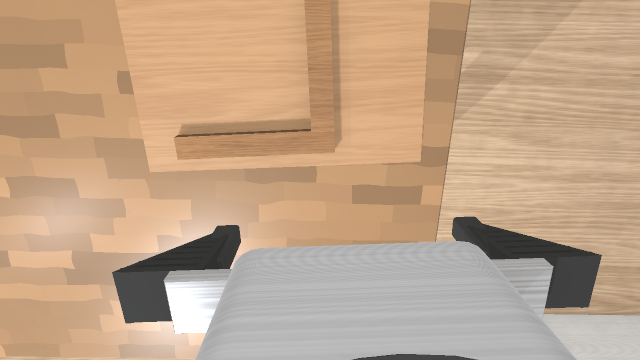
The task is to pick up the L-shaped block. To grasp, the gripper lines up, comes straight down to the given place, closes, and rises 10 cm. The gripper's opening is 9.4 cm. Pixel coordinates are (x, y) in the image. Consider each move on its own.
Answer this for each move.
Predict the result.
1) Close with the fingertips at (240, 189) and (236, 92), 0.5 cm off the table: It's held firmly, and lifts cleanly.
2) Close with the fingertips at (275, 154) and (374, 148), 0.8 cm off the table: A finger hits the L-shaped block on the way in.
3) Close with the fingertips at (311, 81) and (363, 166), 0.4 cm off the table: A finger hits the L-shaped block on the way in.
